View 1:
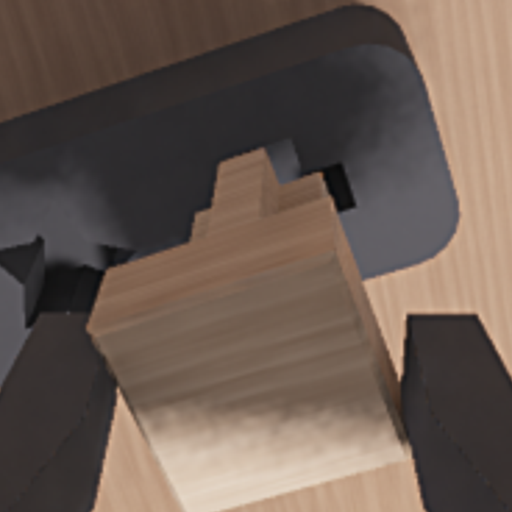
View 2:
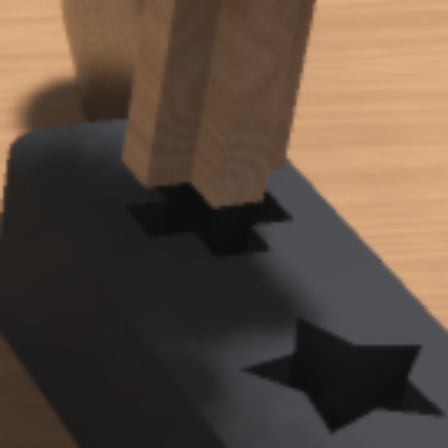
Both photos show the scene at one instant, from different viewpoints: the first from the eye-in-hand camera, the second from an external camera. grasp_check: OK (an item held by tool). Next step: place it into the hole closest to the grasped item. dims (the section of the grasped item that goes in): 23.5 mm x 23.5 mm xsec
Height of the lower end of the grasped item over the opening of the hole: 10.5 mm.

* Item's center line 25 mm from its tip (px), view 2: [228, 16]
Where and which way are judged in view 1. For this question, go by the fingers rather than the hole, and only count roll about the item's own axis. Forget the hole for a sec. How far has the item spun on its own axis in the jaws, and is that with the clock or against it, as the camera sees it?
21 degrees against the clock
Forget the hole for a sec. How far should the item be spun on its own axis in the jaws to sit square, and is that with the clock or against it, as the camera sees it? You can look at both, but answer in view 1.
21 degrees with the clock
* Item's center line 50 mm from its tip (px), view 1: [256, 368]
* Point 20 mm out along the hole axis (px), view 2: [229, 98]
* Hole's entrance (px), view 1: [286, 204]
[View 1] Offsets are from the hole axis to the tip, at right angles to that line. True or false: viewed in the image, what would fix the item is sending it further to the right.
True
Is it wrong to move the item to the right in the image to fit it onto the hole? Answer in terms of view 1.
No
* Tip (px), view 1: [265, 213]
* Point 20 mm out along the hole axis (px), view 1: [287, 252]
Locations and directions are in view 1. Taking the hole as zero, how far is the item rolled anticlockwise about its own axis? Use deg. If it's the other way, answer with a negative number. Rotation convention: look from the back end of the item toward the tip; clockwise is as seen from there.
2
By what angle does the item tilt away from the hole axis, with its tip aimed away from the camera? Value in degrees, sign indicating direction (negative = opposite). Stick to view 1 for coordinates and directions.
0
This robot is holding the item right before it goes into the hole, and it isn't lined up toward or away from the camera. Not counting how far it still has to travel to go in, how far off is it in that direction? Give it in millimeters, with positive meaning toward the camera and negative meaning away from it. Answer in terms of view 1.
+3.0 mm
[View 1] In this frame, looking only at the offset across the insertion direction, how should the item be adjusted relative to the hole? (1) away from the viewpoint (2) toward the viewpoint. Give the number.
1
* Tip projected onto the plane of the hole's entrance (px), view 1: [266, 189]
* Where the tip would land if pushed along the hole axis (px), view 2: [192, 224]
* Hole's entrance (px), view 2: [209, 213]
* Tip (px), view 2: [202, 164]
